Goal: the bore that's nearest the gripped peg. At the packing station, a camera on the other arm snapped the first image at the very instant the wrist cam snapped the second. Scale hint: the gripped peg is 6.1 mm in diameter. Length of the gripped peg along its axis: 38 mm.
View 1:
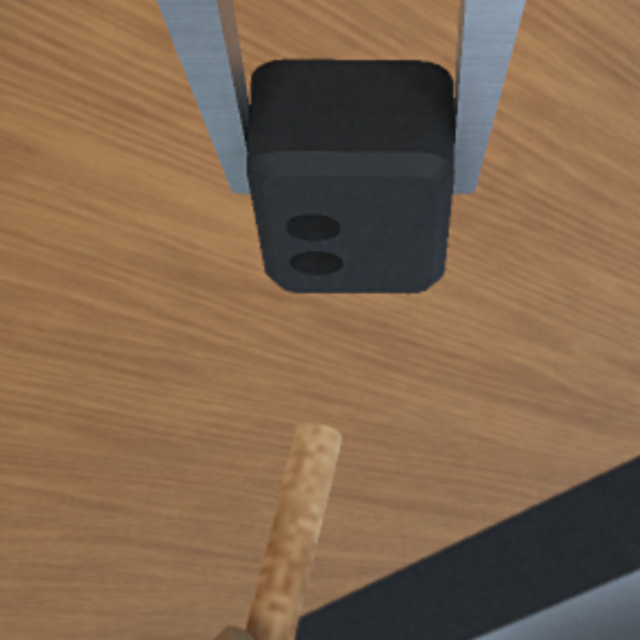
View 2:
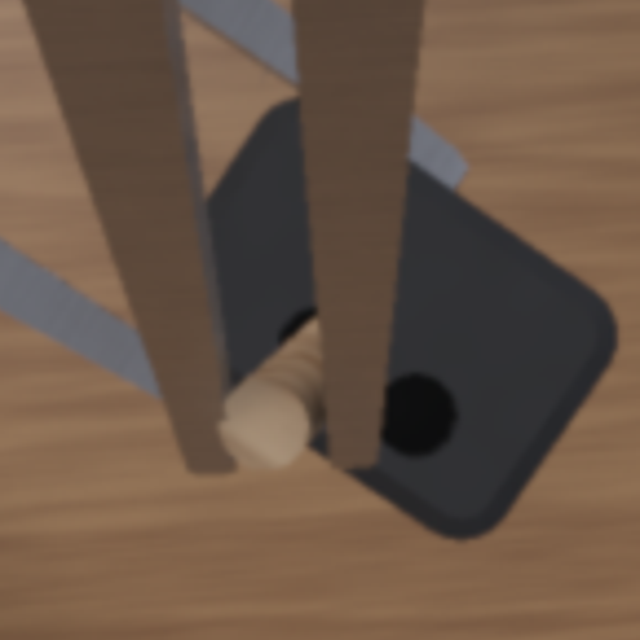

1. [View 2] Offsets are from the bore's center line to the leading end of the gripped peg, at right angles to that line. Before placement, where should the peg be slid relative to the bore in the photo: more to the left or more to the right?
It should be slid more to the left.
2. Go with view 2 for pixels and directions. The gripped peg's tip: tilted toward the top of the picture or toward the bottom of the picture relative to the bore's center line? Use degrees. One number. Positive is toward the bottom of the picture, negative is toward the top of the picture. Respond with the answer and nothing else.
-8.9
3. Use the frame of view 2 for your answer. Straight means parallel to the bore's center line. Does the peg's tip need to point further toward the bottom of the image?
Yes
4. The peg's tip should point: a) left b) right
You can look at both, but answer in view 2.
a
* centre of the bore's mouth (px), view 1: (312, 227)
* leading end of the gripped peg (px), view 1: (319, 432)
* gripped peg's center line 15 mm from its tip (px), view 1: (293, 539)
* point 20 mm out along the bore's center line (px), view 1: (309, 362)
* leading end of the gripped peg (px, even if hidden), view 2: (343, 344)
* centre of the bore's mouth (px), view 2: (319, 348)
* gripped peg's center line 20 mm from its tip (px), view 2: (305, 383)
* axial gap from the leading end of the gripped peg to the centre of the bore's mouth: 29 mm
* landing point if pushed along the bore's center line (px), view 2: (346, 348)
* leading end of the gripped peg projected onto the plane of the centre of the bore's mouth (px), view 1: (324, 234)
